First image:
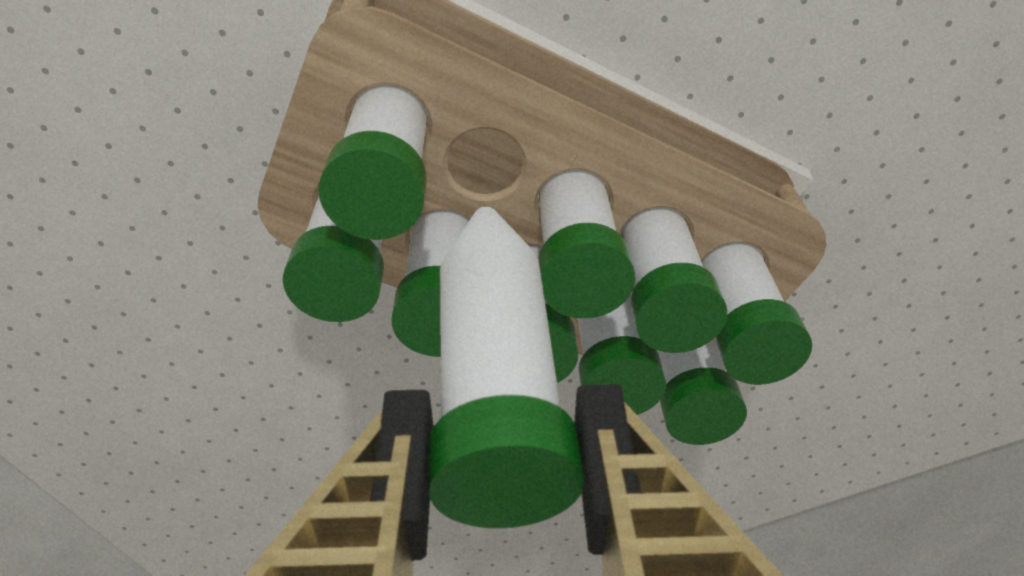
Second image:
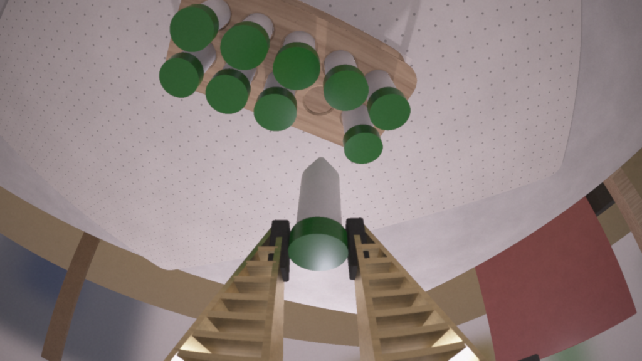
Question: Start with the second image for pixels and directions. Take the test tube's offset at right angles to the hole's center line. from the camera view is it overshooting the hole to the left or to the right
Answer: to the left

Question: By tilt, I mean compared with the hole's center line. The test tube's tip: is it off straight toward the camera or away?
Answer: Away, by 6.4°.

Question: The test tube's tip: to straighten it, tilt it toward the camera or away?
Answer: Toward, by 6.4°.

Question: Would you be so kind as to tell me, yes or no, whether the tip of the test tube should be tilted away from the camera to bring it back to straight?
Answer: No

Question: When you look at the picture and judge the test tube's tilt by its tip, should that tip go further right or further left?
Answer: The tip should go further left.

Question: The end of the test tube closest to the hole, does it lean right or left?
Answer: It leans right.

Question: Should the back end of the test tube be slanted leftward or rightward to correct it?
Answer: It should be slanted rightward.

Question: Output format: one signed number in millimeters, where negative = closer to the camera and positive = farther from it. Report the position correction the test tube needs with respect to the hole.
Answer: -10.8

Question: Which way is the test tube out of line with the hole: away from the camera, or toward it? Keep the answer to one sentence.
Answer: It is out of line away from the camera.

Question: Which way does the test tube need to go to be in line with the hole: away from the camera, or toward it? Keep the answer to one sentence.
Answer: It needs to go toward the camera.
